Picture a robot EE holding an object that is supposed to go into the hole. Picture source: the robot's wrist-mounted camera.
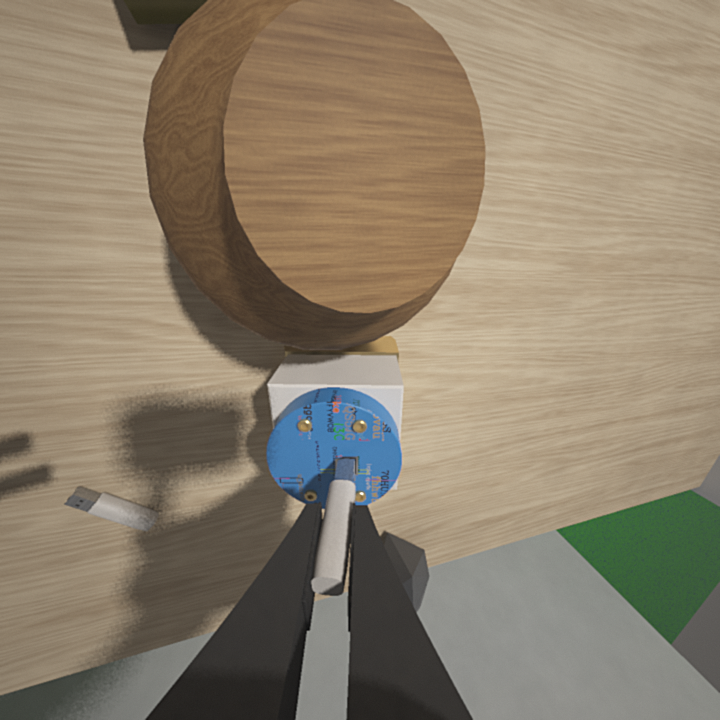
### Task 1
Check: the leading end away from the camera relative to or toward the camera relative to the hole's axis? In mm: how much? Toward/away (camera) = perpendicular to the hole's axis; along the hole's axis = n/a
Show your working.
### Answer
Leading end at [346, 464], hole at [346, 466]
Gap along the axis ≈ 2.6 mm
Pushed straight in, it lands at [347, 460]
Its miss has a component of 5.3 px toward the camera
Scale that way ≈ 1.79 px/mm
Offset = 5.3 / 1.79 = 3.0 mm
=> toward, 3.0 mm
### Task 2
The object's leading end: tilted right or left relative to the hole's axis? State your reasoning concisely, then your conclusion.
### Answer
Leading end at [346, 464]
30 mm back along its center line: [336, 533]
If it were straight, that would be at [340, 528]
The difference has a component of 4.4 px left
At about 2.96 px/mm, that's 4.4 / 2.96 = 1.5 mm
Its back end leans asin(1.5 / 30) = 3° that way, so its leading end points right
=> right
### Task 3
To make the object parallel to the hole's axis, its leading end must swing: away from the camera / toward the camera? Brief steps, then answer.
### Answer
Leading end at [346, 464]
30 mm back along its center line: [336, 533]
If it were straight, that would be at [340, 528]
The difference has a component of 5.7 px away from the camera
At about 2.07 px/mm, that's 5.7 / 2.07 = 2.8 mm
Its back end leans asin(2.8 / 30) = 5° that way, so its leading end points toward the camera
=> away
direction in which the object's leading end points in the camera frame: [0.08, -0.46, 0.88]
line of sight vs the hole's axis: 42°
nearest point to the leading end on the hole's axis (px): [346, 470]
